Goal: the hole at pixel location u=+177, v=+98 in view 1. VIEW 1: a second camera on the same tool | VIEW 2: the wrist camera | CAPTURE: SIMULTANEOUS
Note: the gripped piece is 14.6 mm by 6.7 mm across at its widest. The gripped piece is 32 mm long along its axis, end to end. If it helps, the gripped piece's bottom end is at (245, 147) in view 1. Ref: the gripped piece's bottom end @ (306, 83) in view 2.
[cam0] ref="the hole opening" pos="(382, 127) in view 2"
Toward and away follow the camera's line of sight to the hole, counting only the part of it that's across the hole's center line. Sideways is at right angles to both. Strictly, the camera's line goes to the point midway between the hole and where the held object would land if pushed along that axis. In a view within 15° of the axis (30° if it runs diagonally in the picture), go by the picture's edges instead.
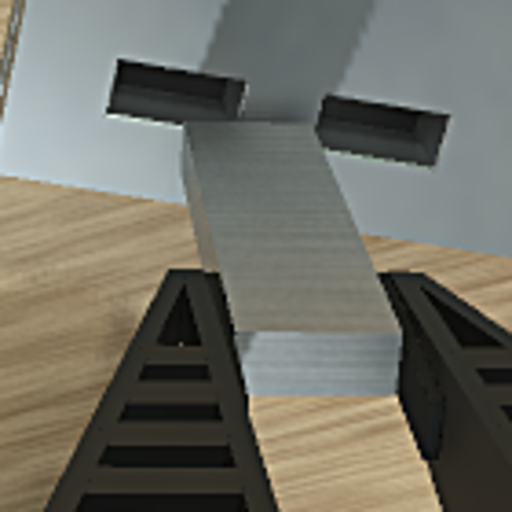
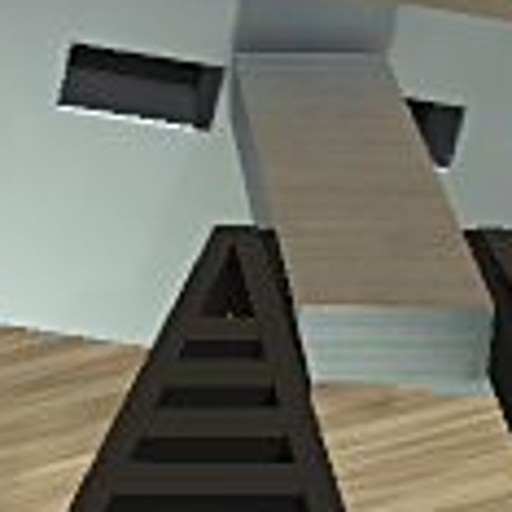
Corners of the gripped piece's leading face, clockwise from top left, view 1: (183, 121), (311, 122), (306, 174), (180, 172)
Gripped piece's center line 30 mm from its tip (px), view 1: (309, 344)
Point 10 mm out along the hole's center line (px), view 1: (189, 149)
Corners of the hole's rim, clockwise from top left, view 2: (316, 84), (465, 109), (446, 169), (300, 145)
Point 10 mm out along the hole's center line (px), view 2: (409, 195)
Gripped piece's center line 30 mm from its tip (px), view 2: (383, 320)
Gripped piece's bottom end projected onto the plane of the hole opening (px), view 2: (304, 76)
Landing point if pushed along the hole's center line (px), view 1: (243, 142)
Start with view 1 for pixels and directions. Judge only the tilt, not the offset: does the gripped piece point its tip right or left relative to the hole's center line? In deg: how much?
0°
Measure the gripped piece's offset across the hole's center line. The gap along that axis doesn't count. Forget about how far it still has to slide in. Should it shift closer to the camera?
Yes
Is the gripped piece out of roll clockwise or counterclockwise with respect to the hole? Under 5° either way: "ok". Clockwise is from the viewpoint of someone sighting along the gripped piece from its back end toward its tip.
Counterclockwise
